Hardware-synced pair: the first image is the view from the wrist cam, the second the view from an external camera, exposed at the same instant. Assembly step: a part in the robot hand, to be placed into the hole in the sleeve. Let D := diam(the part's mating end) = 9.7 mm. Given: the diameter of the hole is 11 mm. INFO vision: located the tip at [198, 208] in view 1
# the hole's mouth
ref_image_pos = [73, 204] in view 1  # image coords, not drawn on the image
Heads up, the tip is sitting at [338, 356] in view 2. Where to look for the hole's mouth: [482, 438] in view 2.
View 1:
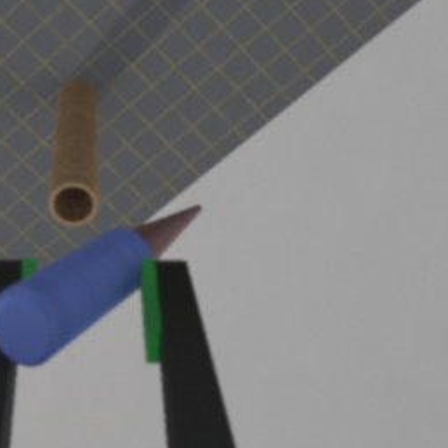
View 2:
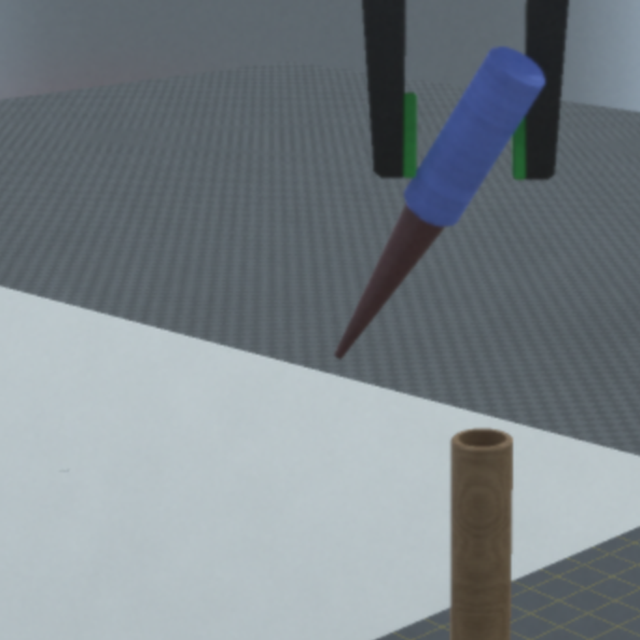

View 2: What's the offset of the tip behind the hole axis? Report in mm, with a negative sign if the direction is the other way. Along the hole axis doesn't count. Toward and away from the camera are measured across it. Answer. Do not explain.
-12.0

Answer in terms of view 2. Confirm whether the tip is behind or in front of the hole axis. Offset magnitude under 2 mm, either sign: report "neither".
In front

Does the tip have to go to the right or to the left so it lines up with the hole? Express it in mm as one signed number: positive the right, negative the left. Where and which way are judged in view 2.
31.1

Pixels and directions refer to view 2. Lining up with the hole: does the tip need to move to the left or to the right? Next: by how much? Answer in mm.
Right, 31.1 mm

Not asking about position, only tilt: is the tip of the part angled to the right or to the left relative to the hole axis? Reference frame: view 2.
Left

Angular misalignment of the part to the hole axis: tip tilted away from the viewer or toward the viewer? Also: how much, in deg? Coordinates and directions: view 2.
Away, 17 deg

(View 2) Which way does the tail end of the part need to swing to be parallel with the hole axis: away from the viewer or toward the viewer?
Away
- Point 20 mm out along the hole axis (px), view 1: [71, 246]
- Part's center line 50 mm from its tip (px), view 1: [103, 273]
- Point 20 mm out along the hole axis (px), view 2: [483, 353]
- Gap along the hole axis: 23.6 mm
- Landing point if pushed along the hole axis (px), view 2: [339, 460]
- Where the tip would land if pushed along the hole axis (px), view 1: [186, 162]

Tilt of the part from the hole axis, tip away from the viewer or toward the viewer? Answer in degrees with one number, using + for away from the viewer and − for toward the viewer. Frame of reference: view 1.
19

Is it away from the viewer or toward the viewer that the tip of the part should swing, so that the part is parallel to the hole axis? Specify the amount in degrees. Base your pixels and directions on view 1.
Toward, 19 deg

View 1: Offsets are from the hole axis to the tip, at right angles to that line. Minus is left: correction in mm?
-31.9 mm

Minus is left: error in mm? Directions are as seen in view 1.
31.9 mm
